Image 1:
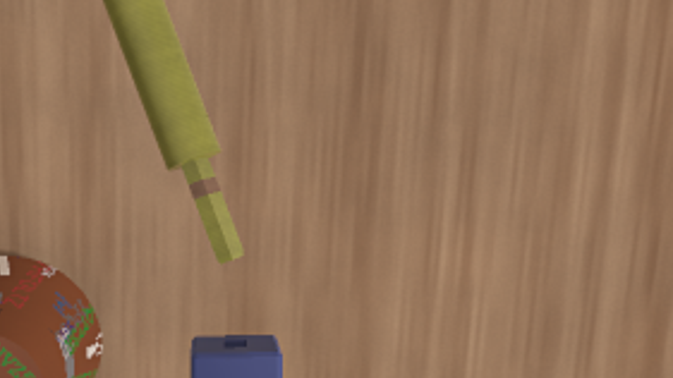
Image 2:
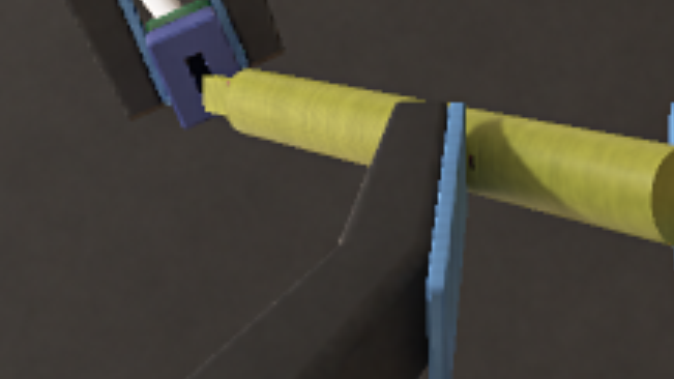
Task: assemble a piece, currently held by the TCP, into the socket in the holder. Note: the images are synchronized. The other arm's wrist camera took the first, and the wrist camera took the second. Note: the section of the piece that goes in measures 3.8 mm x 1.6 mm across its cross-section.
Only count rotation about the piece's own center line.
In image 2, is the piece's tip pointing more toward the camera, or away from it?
Away
